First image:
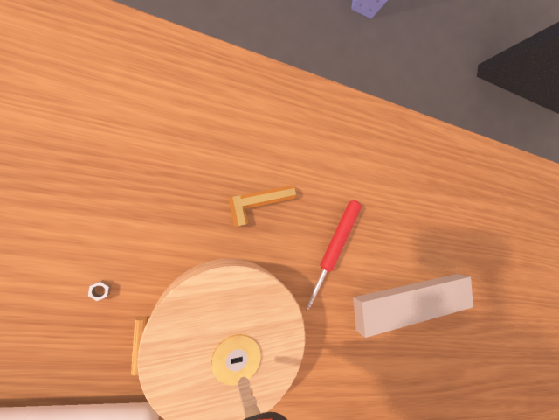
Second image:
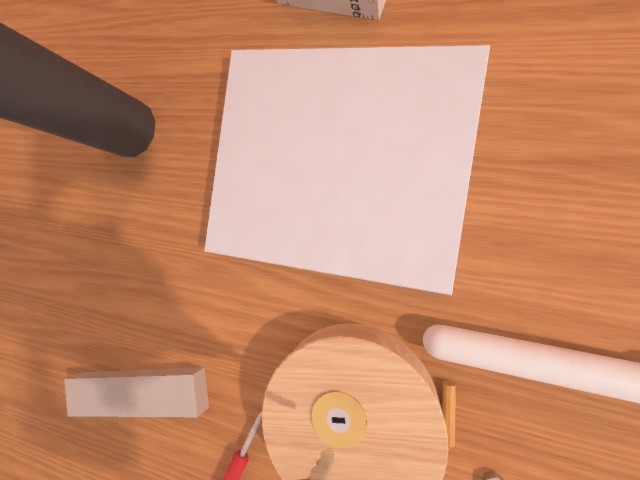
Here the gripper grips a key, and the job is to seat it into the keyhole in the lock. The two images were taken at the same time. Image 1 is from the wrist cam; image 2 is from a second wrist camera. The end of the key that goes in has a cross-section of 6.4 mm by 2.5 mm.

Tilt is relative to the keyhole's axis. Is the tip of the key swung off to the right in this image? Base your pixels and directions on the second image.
Yes.
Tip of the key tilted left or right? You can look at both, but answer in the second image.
Right
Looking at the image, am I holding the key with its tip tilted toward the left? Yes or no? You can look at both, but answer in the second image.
No
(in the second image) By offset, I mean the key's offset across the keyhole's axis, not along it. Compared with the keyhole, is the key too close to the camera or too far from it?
Too far
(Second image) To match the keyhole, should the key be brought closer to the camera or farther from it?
Closer
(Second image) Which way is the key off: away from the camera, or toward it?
away
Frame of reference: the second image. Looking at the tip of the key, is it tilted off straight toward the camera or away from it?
Away
